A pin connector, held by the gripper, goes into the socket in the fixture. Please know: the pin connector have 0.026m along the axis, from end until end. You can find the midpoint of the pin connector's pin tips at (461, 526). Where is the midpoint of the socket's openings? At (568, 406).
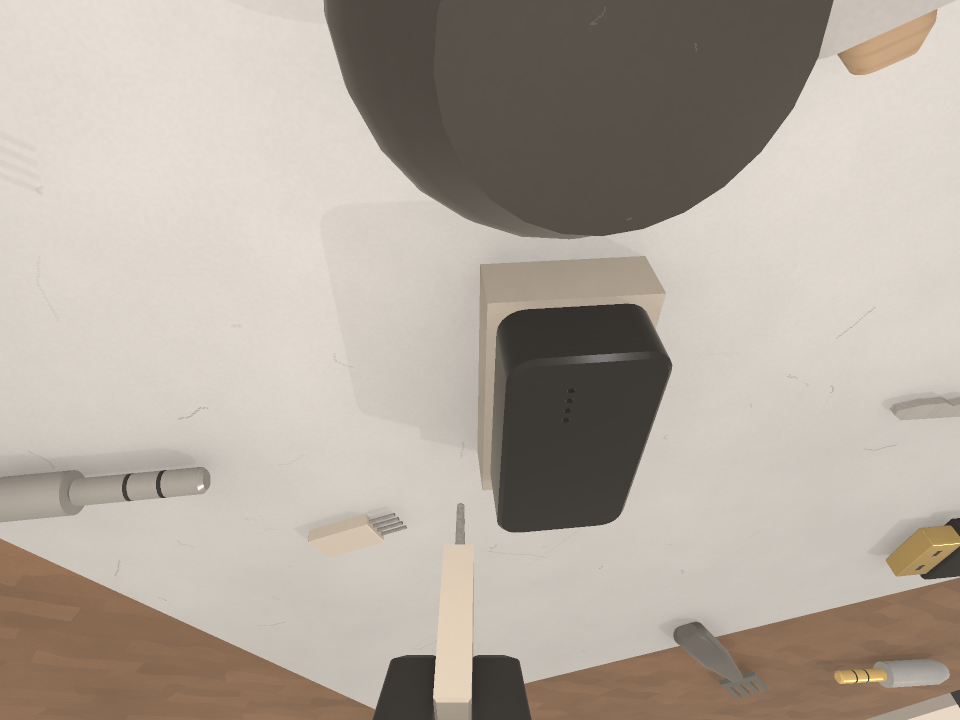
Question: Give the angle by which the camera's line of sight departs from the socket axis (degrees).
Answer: 50.8°
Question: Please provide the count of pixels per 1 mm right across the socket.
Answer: 5.8
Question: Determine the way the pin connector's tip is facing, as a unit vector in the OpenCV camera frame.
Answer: [0.00, -0.51, 0.86]
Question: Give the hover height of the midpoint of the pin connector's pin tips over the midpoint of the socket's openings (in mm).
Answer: 23 mm
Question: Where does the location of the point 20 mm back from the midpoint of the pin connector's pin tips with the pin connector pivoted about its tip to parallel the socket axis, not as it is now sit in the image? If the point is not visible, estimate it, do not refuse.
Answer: (476, 688)
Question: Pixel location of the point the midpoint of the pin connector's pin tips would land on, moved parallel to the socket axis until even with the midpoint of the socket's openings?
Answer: (449, 401)
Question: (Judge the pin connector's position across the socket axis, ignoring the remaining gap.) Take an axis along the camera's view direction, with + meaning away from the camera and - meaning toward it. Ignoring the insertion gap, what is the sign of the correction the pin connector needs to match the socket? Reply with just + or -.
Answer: +
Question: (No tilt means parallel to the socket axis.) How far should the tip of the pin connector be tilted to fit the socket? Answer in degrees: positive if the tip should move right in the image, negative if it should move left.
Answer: -3.6°
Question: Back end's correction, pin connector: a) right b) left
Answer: a
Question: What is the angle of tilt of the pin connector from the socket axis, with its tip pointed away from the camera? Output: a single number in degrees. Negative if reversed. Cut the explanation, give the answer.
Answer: 14.1
